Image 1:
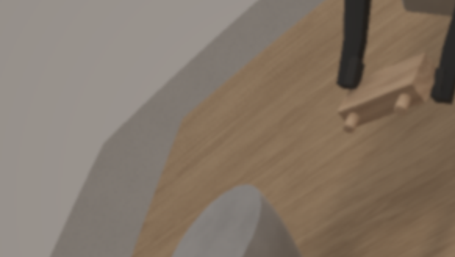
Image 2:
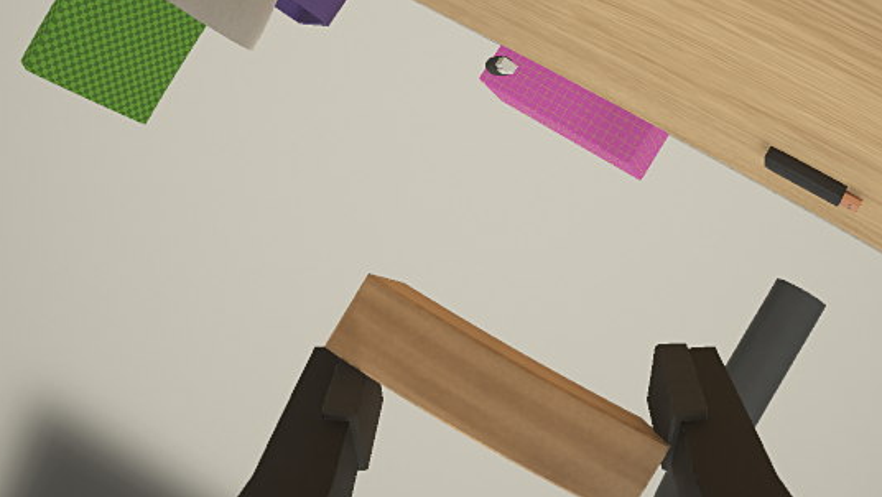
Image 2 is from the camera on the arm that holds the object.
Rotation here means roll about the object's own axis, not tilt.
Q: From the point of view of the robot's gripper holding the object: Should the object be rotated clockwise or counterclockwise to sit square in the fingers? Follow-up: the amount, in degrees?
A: 30.2 degrees counterclockwise
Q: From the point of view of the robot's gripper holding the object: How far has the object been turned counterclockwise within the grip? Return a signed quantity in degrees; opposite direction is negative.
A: -30.2
